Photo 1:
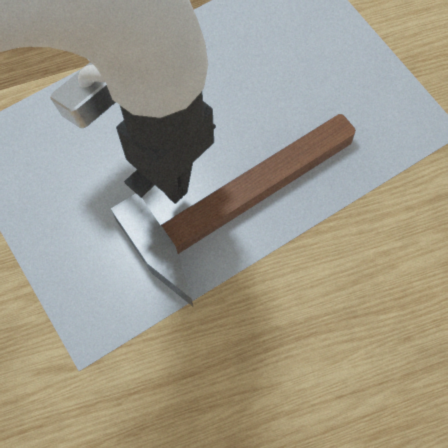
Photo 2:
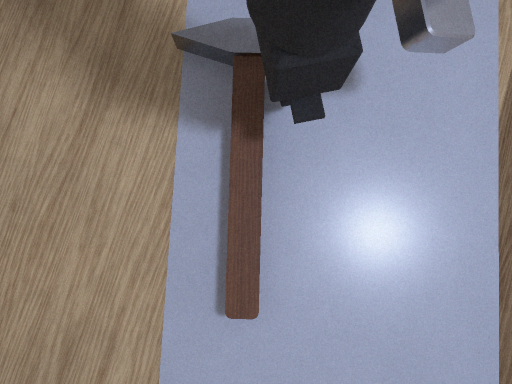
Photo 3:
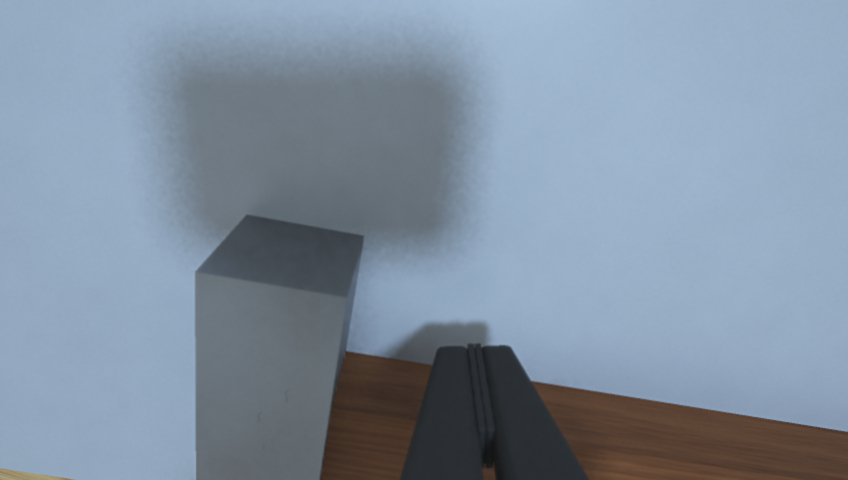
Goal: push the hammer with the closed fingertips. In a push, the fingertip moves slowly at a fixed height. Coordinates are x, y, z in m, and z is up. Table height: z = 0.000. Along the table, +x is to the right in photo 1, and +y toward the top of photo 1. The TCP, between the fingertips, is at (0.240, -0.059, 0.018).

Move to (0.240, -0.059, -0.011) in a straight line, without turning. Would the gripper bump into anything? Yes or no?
Yes
